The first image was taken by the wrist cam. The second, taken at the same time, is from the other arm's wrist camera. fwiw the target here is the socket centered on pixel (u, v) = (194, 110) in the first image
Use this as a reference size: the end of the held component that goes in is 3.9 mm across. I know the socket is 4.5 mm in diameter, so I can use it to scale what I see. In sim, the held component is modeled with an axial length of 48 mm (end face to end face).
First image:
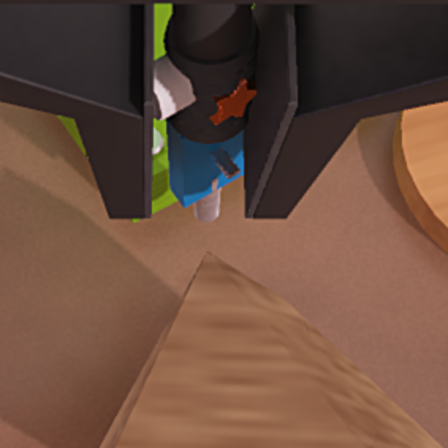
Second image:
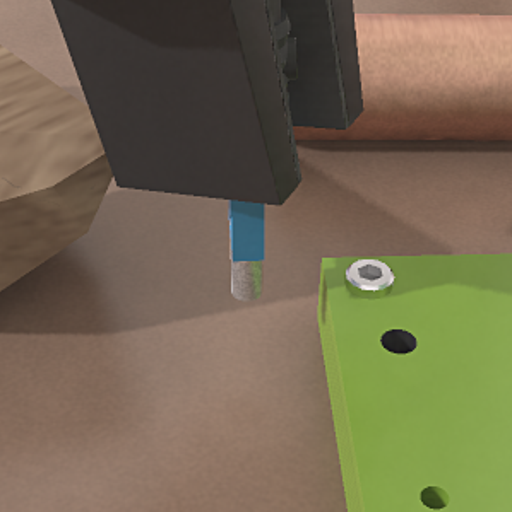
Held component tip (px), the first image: (206, 211)
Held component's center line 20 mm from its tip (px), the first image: (208, 128)
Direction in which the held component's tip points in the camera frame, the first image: [0.07, 0.32, 0.94]
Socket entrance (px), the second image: (398, 341)
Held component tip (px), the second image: (247, 292)
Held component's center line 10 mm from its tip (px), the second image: (246, 225)
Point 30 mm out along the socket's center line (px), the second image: (429, 131)
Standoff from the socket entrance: 0.3 mm
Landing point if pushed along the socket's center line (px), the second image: (247, 294)
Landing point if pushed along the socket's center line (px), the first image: (206, 213)
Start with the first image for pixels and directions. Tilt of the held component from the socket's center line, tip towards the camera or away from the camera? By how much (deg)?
Away, 4°
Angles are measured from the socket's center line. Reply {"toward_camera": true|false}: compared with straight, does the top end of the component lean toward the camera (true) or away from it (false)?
{"toward_camera": true}
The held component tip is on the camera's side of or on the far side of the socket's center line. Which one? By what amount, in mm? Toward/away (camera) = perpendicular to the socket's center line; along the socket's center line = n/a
Camera's side, 19.9 mm
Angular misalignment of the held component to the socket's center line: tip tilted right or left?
Right
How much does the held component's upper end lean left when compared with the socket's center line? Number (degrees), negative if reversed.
3
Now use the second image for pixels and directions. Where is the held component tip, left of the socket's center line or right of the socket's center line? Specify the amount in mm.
Left, 19.2 mm
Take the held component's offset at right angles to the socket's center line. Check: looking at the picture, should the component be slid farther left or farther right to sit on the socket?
Farther right
